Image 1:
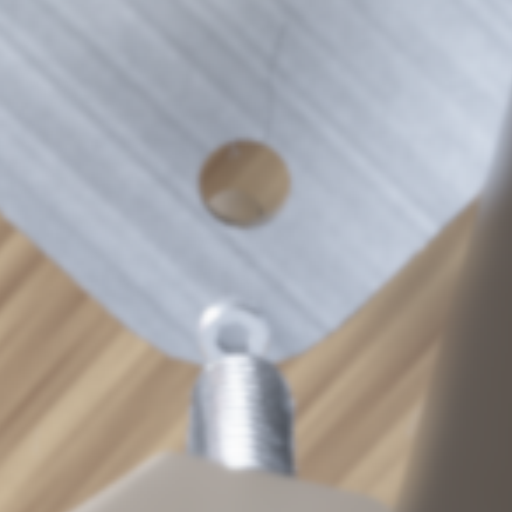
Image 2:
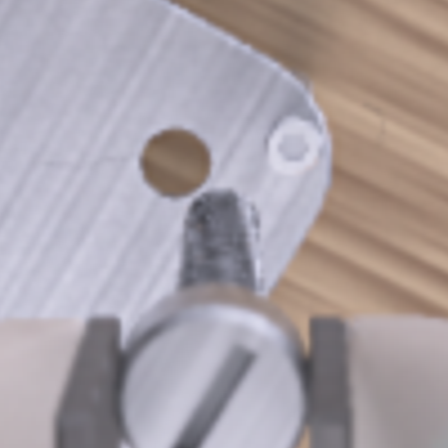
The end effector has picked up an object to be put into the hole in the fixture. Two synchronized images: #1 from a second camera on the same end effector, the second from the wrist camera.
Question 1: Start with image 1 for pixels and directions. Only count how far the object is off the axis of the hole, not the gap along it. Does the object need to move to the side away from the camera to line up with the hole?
No

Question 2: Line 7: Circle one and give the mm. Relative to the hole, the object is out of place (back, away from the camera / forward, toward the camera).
Back, away from the camera, 5 mm

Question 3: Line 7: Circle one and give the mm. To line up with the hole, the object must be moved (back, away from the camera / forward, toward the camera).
Forward, toward the camera, 5 mm
